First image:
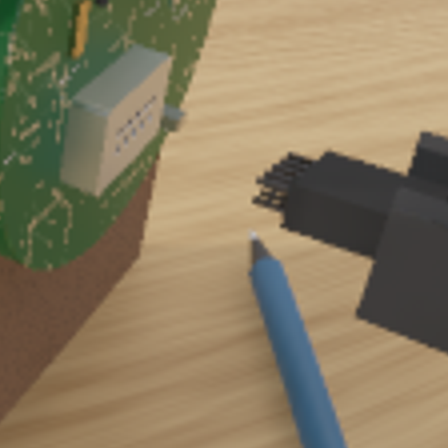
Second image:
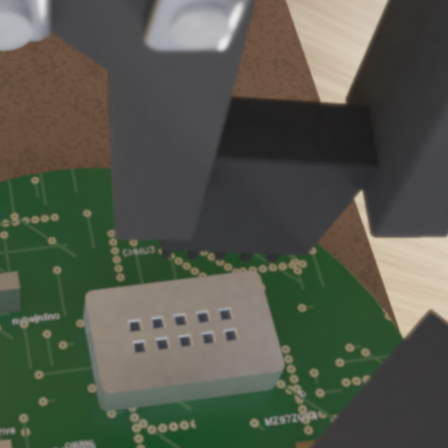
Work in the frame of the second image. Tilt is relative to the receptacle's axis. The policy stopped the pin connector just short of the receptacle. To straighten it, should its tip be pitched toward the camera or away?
Its tip should be pitched toward the camera.

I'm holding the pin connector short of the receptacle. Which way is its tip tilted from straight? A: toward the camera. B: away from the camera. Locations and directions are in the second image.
B

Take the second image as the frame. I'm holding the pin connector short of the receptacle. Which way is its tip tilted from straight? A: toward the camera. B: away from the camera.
B

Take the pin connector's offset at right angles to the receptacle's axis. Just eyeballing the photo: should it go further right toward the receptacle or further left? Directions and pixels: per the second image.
It should go further left.

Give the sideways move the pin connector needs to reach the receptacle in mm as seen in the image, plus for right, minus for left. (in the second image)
-1 mm

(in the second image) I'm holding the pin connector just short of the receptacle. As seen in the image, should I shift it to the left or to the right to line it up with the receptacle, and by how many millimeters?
To the left, 1 mm

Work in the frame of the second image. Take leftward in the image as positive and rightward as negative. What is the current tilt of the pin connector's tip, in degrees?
8°

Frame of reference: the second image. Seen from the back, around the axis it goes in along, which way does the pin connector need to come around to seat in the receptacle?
Counterclockwise
